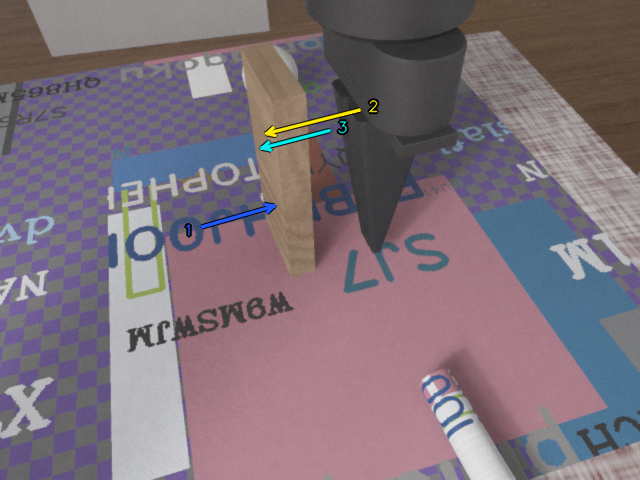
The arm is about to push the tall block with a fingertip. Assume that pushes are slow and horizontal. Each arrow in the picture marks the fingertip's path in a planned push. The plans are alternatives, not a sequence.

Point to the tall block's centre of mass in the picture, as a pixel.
(282, 172)

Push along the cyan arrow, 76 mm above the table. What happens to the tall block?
It starts to tip over.

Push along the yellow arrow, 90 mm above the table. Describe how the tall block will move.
It starts to tip over.
